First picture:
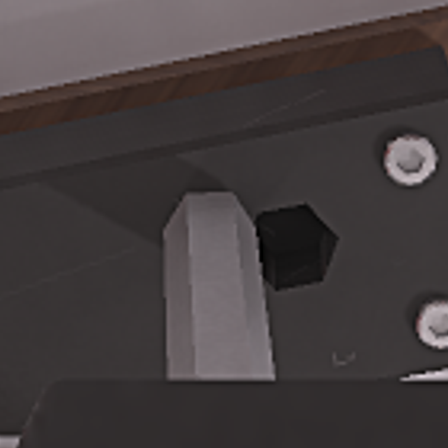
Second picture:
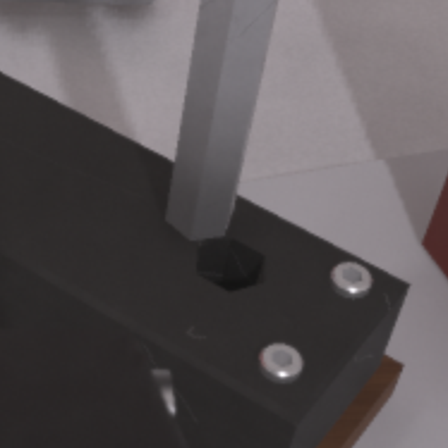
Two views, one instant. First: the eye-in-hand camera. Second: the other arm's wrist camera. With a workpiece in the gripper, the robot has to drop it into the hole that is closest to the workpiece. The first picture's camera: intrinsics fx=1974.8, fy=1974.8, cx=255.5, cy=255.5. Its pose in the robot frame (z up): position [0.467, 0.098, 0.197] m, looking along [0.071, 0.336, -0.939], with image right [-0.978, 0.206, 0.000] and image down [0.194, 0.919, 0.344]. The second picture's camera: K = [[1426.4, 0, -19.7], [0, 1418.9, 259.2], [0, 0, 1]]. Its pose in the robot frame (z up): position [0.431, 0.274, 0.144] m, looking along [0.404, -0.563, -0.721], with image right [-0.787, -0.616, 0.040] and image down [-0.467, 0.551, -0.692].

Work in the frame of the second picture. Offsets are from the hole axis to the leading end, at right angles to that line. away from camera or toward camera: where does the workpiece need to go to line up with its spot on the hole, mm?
toward camera, 6 mm
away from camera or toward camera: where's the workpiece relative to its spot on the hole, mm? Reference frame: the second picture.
away from camera, 6 mm
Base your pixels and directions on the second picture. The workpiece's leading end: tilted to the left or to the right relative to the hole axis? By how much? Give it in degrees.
Right, 1 deg
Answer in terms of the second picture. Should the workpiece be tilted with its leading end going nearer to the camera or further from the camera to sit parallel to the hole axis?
Nearer
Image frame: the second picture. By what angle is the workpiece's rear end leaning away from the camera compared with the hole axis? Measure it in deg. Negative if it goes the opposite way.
-6
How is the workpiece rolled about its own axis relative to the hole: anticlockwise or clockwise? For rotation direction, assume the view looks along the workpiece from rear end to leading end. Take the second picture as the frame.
Clockwise
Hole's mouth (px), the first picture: (290,247)
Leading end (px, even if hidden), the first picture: (209,226)
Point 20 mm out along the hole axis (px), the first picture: (294,328)
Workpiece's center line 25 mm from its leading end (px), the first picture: (219,355)
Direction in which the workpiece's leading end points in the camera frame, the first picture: [-0.05, -0.43, 0.90]
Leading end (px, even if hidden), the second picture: (198,217)
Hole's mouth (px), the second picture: (230,264)
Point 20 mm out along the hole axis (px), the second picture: (261,138)
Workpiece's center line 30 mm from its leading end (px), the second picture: (232,38)
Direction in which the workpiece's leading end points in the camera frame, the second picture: [0.00, 0.61, 0.79]
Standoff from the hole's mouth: 1 mm
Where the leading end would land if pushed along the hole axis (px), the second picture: (198,221)
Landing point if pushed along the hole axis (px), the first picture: (209,224)
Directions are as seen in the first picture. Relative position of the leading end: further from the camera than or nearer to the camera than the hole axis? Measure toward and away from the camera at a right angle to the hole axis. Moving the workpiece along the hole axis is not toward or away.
Nearer
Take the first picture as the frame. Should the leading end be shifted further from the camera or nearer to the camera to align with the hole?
Further
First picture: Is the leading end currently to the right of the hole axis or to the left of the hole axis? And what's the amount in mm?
Left, 8 mm
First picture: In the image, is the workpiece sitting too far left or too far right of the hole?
Left
